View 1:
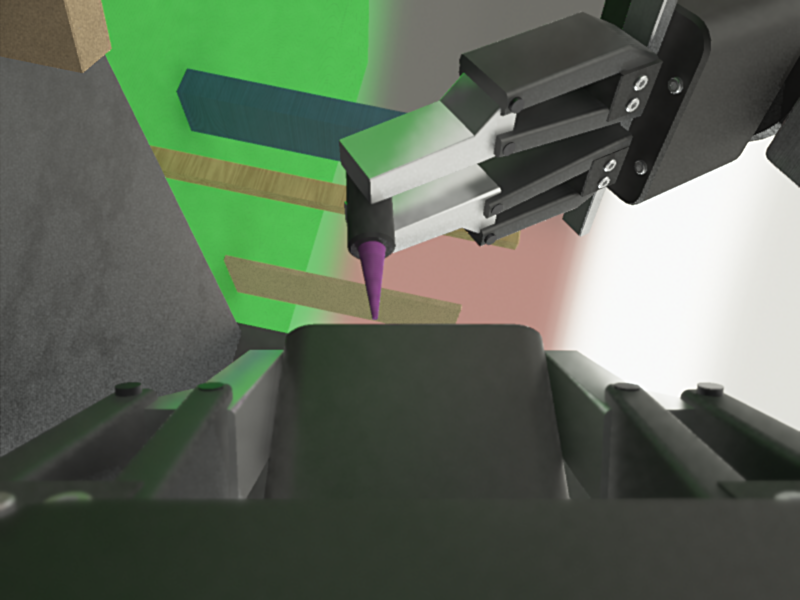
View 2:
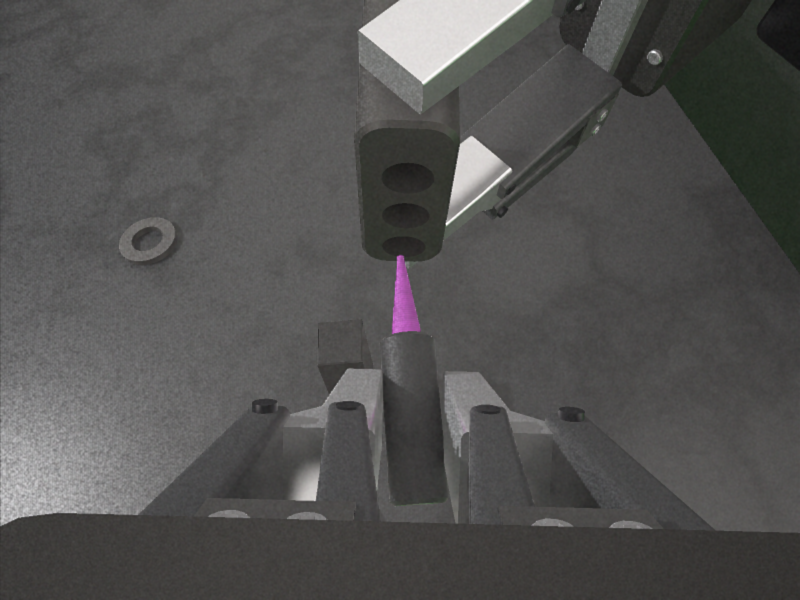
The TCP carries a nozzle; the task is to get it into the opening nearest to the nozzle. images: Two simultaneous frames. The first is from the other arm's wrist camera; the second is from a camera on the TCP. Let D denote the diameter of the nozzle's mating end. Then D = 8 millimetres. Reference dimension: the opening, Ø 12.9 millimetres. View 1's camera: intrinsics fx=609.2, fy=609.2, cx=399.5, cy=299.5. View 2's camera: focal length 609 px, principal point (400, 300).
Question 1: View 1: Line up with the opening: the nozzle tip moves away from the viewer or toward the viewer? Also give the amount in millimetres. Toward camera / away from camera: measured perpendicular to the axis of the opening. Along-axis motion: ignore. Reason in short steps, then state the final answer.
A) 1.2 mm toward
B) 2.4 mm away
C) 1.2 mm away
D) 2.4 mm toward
View 1: leading end at (374, 318), opening at (395, 346)
View 2: leading end at (400, 256), opening at (405, 216)
Let g be the gap along the axis, d the offset away from view 1's camera, and s the offset to the right in view 1
s ≈ -5.5 mm
In view 1 it looks 7.4 mm out along the axis: 0.84 g - 0.54 d - 0.01 s = 7.4
In view 2 it looks -1.1 mm across the axis (right is positive): -1.0 d - 0.01 s = -1.1
Solving: g = 9.5 mm, d = 1.2 mm
So: A
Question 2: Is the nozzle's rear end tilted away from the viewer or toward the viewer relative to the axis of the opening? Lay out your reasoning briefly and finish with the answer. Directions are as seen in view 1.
Leading end at (374, 318)
30 mm back along its center line: (370, 230)
If it were straight, that would be at (377, 237)
The difference has a component of 6.6 px toward the viewer
At about 2.31 px/mm, that's 6.6 / 2.31 = 2.9 mm
Its rear end leans asin(2.9 / 30) = 6° that way, so its leading end points away from the viewer
So: toward
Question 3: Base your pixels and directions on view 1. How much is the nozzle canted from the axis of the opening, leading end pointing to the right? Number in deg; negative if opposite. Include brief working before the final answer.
Leading end at (374, 318)
30 mm back along its center line: (370, 230)
If it were straight, that would be at (377, 237)
The difference has a component of 6.5 px to the left
At about 3.36 px/mm, that's 6.5 / 3.36 = 1.9 mm
Its rear end leans asin(1.9 / 30) = 4° that way, so its leading end points to the right
So: 4
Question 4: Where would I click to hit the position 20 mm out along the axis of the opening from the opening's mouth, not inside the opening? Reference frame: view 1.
(395, 285)
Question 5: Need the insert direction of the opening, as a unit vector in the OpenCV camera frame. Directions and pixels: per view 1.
[0.00, 0.80, -0.60]
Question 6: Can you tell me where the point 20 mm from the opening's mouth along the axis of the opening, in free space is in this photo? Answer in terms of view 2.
(404, 283)
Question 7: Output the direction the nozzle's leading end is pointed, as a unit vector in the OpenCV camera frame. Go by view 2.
[-0.07, -0.94, 0.34]
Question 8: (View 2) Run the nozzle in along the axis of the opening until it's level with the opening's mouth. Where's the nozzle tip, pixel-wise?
(401, 226)
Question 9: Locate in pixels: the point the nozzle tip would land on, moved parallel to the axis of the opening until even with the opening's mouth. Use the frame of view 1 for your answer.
(374, 348)
